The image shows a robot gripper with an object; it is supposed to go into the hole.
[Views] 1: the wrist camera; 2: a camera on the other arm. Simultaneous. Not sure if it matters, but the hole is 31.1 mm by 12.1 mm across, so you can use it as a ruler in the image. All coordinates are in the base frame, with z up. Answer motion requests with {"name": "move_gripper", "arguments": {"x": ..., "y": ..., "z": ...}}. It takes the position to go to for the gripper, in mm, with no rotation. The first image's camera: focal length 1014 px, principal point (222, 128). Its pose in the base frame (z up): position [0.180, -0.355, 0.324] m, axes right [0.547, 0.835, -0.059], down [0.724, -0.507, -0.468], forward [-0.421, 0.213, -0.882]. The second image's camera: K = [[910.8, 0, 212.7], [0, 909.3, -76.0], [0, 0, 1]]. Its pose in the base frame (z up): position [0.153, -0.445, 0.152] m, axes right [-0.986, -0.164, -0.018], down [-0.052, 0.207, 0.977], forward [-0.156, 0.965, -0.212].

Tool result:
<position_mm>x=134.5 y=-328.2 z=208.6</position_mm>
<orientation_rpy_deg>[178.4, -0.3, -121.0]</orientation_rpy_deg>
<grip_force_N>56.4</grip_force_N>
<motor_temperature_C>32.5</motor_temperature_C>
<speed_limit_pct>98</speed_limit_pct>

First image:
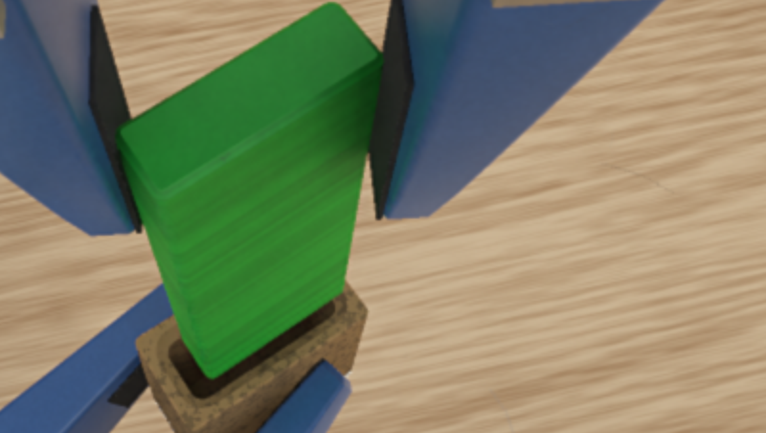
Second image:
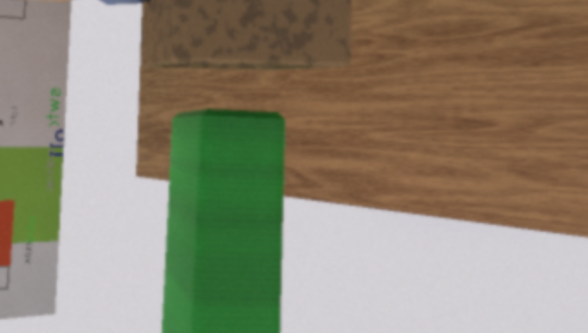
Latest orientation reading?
[178.4, -0.3, -121.0]
